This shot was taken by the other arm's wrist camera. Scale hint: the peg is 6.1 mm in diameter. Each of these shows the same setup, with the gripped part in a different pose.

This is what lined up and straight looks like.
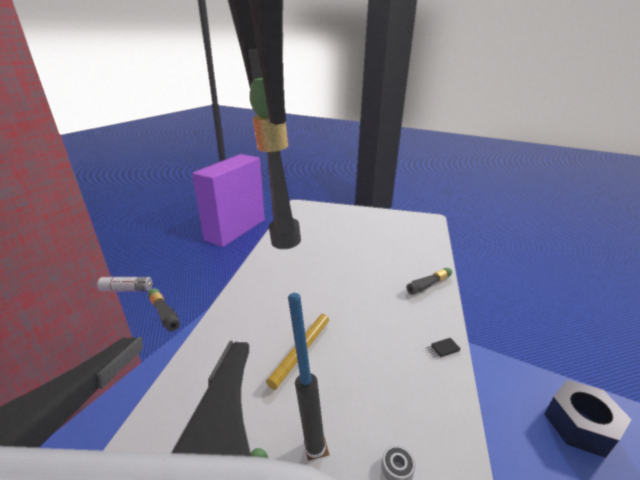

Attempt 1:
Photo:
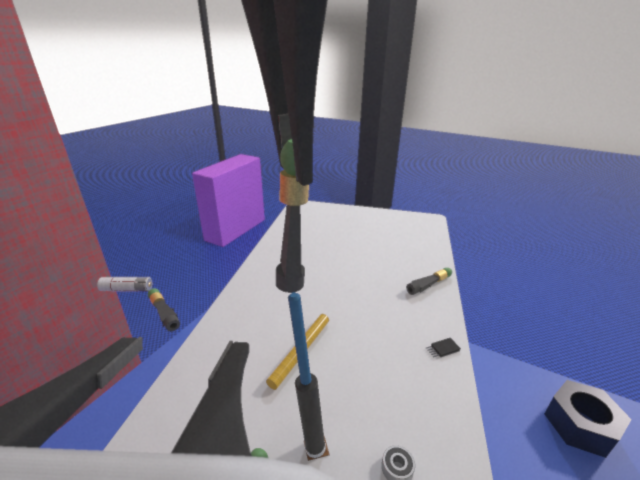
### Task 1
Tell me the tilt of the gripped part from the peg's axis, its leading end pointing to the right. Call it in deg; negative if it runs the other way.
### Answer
-9.0
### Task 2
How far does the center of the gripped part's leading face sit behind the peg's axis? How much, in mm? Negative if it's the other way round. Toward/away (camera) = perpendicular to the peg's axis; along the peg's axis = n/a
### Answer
-3.0
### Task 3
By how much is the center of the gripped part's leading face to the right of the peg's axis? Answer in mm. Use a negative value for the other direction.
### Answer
-1.1

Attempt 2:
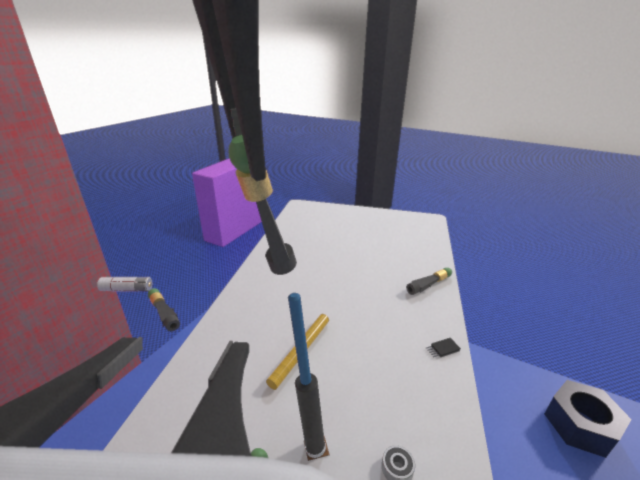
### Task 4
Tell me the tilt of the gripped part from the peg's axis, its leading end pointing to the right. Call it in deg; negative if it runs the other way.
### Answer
7.4
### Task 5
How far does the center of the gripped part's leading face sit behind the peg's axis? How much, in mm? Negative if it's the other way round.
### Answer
6.8
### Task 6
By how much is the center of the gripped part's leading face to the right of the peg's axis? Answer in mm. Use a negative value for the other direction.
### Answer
-2.7

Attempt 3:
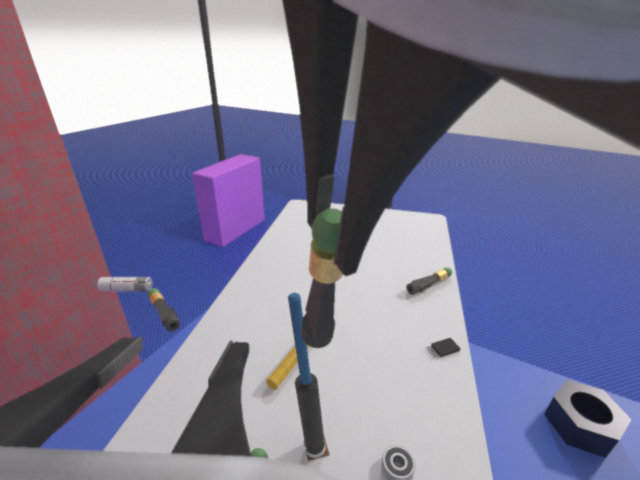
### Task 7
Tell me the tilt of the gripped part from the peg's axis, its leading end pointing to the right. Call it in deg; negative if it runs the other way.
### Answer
-6.4
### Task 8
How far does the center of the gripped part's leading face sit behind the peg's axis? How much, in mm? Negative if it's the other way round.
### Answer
-27.8
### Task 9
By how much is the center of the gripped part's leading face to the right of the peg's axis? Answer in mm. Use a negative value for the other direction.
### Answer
7.8

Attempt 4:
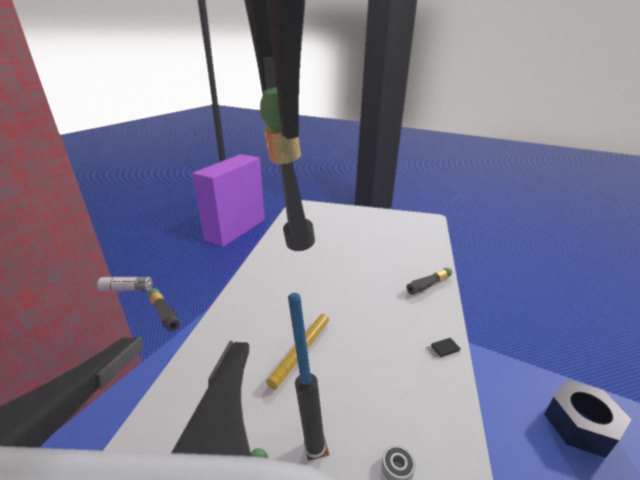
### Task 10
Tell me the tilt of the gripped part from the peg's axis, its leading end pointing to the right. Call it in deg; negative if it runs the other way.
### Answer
2.9
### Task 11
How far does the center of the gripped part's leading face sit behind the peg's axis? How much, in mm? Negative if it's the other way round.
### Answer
1.8
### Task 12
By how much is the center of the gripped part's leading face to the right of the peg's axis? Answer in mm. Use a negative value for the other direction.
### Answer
6.0

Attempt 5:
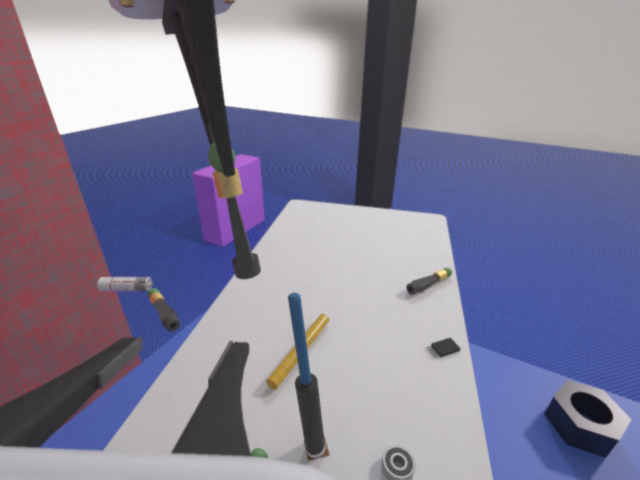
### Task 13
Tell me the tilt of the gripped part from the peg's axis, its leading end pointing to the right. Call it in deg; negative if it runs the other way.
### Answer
1.0
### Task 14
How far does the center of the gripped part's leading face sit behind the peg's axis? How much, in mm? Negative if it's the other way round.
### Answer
18.5
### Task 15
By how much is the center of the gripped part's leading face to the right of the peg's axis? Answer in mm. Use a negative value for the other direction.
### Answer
-19.2

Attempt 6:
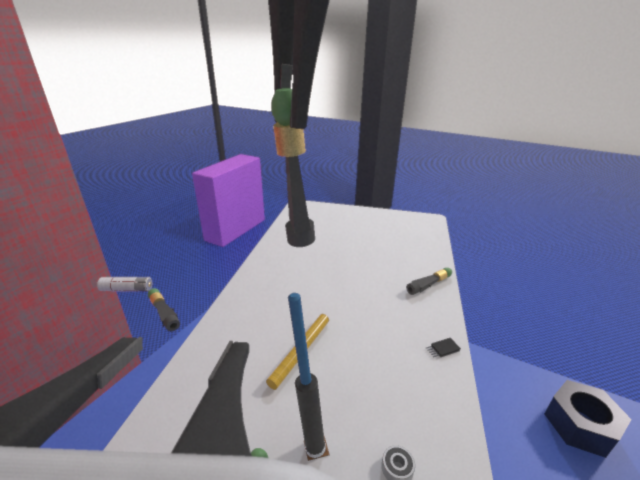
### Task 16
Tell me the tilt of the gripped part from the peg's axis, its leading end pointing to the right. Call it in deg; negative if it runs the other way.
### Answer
0.0
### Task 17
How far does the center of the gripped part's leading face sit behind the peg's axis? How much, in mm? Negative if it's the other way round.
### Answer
8.0
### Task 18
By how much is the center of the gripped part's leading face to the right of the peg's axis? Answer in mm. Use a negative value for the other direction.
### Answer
6.6
